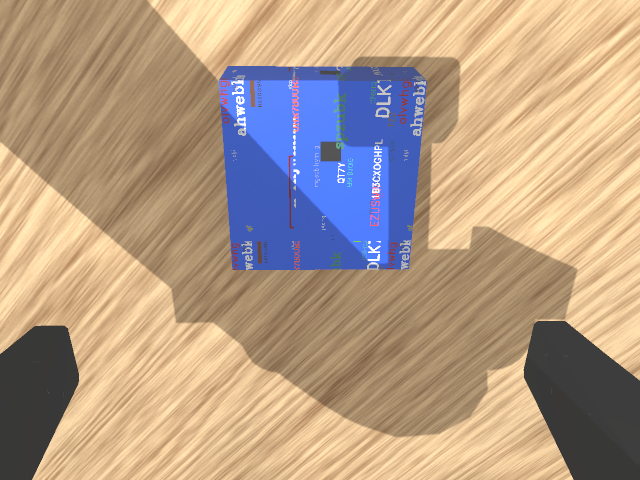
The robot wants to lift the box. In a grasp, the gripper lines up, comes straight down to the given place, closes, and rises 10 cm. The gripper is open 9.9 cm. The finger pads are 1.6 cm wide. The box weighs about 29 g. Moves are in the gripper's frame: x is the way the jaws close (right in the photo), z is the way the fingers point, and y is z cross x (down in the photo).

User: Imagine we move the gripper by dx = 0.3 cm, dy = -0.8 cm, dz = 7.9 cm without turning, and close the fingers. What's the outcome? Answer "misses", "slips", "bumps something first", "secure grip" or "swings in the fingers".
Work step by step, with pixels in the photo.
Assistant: Open fingertips: (163, 183) and (458, 182)
Their height above the table: 3.1 cm
Way in: clear.
Between the pads: nothing. They close 0.7 cm short of it.
Answer: misses

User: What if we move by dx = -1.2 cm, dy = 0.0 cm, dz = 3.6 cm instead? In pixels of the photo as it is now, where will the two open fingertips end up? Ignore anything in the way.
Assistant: (78, 267) and (439, 265)

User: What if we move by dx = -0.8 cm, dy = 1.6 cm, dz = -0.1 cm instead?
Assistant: (50, 412) and (483, 406)
